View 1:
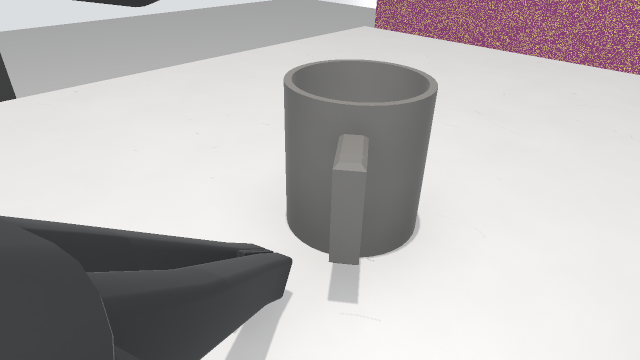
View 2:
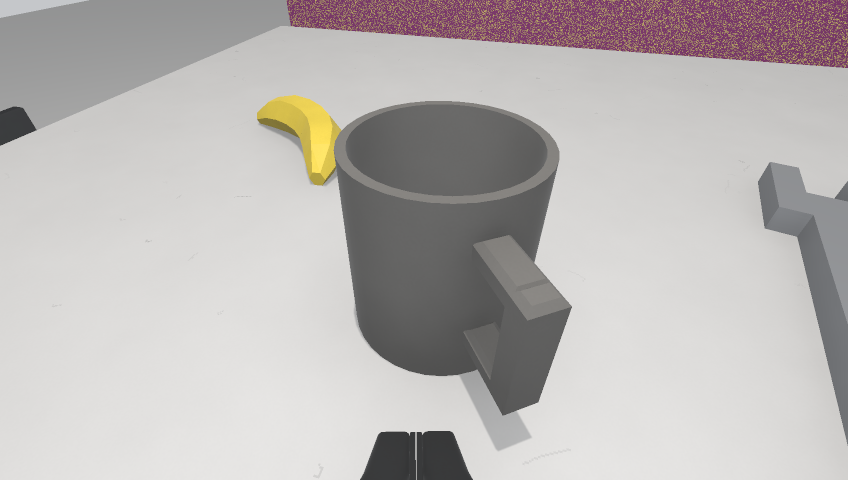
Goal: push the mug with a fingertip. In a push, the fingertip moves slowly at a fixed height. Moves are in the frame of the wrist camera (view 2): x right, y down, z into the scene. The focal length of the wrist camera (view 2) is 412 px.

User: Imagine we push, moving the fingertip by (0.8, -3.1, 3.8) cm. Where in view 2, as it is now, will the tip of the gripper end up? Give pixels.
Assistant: (440, 326)

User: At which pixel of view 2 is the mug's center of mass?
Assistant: (447, 256)

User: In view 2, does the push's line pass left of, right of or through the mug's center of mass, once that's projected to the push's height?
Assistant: Through it

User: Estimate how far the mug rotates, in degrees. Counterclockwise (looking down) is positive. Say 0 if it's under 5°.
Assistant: 0

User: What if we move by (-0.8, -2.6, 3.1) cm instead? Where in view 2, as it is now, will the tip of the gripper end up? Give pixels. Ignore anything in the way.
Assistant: (394, 341)
